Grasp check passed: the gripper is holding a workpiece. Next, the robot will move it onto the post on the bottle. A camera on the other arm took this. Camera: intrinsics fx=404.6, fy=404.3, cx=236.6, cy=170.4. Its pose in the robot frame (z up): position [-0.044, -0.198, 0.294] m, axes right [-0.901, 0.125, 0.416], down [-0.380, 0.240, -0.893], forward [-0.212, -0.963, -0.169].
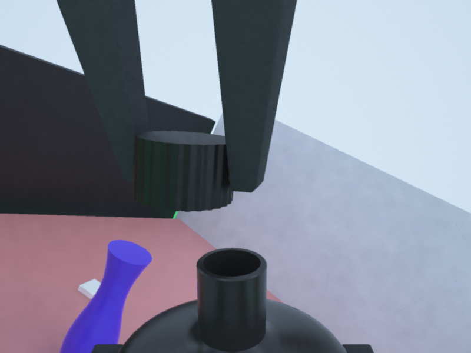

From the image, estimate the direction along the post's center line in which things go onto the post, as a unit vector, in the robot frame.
[-0.42, 0.00, -0.91]

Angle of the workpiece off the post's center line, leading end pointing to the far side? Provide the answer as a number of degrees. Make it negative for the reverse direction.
-2

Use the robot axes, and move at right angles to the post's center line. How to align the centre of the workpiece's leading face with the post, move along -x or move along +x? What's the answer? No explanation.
-x

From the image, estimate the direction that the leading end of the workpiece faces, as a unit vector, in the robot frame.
[-0.35, 0.04, -0.94]

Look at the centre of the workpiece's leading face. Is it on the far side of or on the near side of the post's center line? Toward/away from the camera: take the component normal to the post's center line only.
far side

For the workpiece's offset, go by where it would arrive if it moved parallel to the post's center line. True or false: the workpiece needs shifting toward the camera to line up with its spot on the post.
True

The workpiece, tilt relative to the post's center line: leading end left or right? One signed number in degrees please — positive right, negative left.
-4

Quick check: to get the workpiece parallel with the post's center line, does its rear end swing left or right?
left
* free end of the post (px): [231, 262]
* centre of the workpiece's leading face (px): [183, 196]
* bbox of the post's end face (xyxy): [196, 247, 267, 279]
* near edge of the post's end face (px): [234, 279]
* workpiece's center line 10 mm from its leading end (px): [186, 147]
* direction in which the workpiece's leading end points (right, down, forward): [-0.07, 0.98, 0.20]

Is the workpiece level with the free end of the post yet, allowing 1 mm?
no
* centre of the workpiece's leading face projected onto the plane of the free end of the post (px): [185, 239]
